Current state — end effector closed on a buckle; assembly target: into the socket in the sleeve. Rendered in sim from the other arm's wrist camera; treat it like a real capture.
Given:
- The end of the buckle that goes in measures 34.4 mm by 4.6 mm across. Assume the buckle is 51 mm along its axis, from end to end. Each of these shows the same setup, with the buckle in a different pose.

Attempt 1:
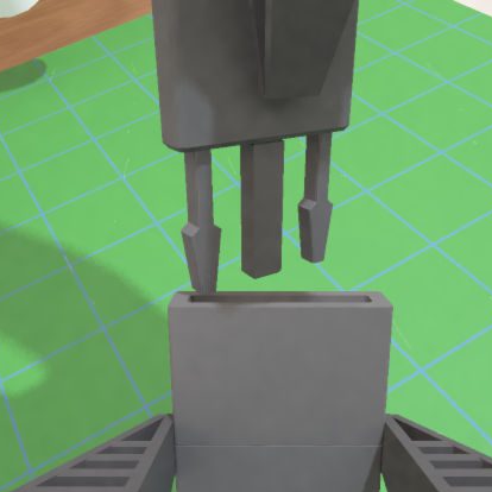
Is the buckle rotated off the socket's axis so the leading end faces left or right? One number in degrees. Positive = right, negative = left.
0
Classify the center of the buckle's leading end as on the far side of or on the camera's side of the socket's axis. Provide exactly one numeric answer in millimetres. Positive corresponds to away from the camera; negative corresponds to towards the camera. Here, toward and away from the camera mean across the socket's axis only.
9.5
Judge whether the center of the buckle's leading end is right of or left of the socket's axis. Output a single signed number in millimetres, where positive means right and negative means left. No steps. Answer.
-3.6
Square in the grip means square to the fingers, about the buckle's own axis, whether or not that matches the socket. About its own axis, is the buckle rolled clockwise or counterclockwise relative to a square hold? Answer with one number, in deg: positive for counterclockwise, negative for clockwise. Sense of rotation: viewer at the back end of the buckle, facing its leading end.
10
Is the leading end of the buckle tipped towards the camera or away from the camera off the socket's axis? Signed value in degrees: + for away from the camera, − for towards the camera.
12
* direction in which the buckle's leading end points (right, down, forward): [0.00, 0.87, 0.49]
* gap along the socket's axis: 3.0 mm

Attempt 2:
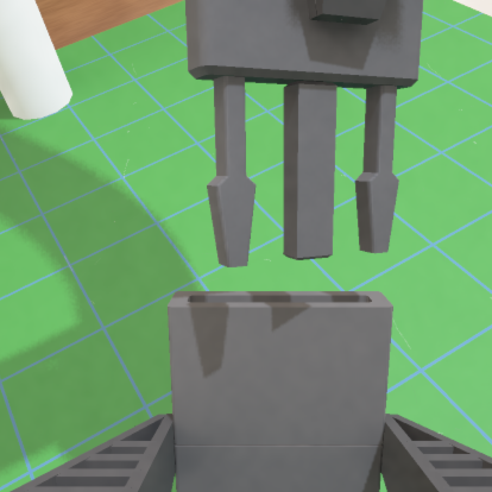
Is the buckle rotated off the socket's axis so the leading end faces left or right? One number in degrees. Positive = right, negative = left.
1
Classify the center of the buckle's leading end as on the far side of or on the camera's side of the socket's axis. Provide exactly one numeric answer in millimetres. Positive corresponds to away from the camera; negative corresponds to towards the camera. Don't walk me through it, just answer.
-11.5
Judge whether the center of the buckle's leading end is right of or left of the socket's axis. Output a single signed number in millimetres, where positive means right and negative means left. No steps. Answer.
5.0
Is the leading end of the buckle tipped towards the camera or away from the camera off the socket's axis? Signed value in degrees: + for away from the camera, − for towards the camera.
-1
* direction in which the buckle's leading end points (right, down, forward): [0.01, 0.96, 0.28]
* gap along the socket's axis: 10.2 mm
